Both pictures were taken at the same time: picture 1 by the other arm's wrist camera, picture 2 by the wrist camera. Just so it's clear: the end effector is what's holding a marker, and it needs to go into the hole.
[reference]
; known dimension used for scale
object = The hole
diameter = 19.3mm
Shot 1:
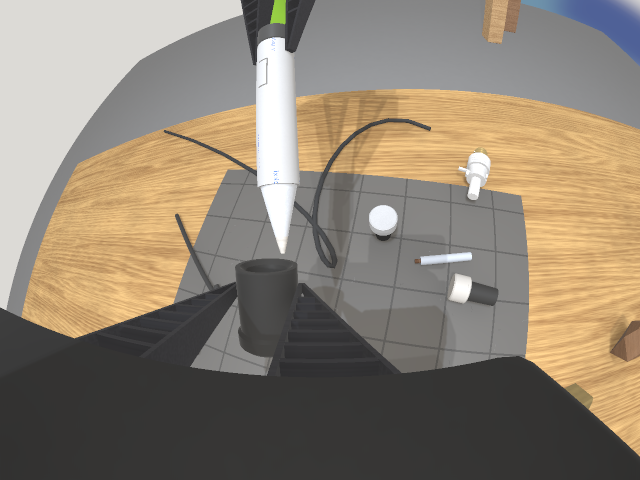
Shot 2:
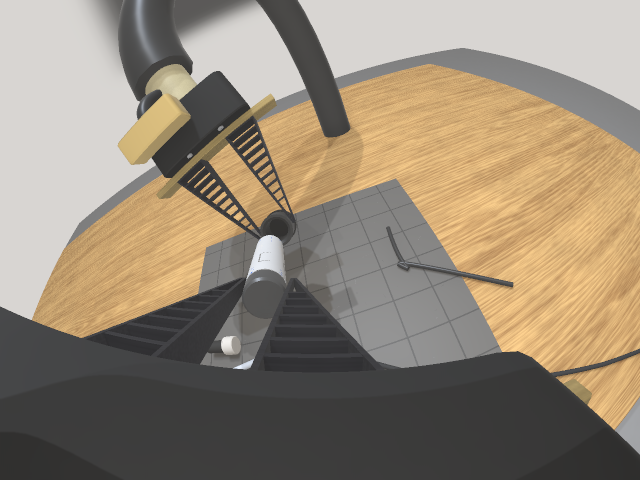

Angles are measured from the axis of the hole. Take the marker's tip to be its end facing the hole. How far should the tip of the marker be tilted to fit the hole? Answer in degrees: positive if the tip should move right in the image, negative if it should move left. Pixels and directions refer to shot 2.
+6°

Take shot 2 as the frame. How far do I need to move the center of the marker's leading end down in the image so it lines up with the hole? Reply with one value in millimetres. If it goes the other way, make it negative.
-6.3

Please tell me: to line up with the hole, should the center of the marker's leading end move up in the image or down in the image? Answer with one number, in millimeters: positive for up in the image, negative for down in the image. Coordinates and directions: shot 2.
6.3

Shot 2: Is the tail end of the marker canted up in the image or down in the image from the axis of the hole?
down

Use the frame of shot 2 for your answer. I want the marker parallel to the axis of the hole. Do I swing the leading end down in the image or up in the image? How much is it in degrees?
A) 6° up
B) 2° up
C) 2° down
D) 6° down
C

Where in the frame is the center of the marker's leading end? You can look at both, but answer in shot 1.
(282, 253)

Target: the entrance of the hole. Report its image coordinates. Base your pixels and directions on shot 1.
(266, 265)

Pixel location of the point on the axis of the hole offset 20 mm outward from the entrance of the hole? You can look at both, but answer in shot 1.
(264, 219)

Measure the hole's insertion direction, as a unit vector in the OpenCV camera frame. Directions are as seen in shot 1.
[0.00, 0.99, 0.15]

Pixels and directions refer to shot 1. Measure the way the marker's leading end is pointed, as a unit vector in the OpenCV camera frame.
[0.06, 1.00, 0.06]

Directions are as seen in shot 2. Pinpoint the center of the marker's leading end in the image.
(270, 239)

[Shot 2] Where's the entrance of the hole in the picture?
(276, 230)

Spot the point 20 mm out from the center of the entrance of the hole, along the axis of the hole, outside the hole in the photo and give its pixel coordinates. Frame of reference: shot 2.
(273, 234)

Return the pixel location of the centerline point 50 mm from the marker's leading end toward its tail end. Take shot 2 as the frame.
(269, 256)

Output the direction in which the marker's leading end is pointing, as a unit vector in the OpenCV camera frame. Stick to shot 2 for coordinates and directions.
[-0.15, -0.21, 0.97]

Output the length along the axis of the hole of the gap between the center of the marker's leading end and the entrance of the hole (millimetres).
4.9 mm

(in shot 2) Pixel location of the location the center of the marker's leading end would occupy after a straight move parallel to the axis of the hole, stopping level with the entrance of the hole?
(271, 238)

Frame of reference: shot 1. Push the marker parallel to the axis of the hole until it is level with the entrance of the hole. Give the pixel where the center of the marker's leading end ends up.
(283, 264)

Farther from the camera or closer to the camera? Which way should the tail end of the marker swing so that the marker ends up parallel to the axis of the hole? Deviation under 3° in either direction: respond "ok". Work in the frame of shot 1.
closer

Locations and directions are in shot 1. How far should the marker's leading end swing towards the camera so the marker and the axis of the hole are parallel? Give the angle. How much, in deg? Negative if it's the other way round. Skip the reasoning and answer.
-6

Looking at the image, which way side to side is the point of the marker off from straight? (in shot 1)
Right

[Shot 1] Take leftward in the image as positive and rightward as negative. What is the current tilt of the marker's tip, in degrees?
-2°
